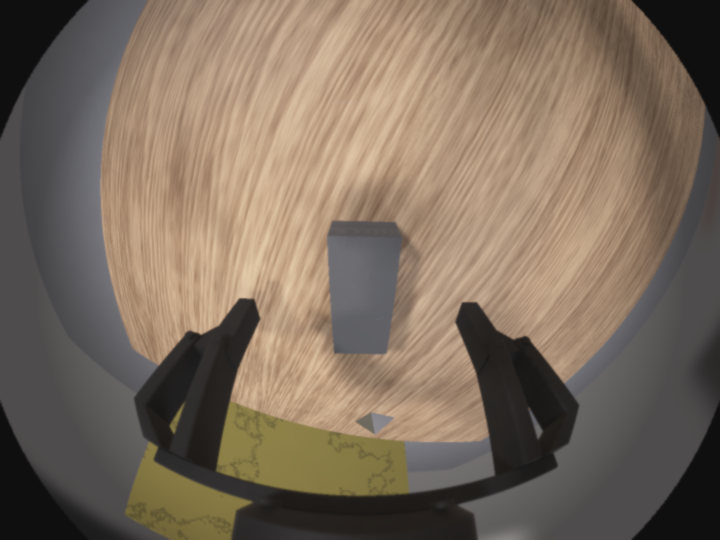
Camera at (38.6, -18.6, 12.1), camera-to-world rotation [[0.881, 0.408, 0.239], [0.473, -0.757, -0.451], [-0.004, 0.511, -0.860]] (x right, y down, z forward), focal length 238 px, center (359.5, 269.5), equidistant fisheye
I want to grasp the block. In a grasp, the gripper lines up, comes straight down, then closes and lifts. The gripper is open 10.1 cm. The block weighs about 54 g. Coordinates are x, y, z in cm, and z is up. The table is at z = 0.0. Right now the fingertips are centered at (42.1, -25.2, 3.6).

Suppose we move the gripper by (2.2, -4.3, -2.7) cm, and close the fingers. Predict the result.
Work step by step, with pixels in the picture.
Open fingertips: (287, 336) and (428, 339)
Their height above the table: 0.8 cm
Way in: clear.
The fingers overlap it by 1.3 cm from their tips.
Width at the pads: 3.3 cm
Once gripped, the pads press on it head-on.
Weight: about 54 g
Center of mass: (362, 294), 3.9 cm horizontally from the middle of where it's gripped
The pads can hold that.
Answer: It's held firmly, and lifts cleanly.

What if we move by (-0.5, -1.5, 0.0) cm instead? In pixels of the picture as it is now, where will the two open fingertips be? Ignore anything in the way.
(245, 323) and (434, 329)

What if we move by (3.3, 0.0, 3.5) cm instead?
(305, 391) and (520, 377)

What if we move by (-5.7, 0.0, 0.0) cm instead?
(168, 263) and (358, 266)

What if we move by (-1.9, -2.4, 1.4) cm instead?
(210, 341) and (406, 354)

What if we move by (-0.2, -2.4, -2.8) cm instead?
(261, 305) and (417, 309)
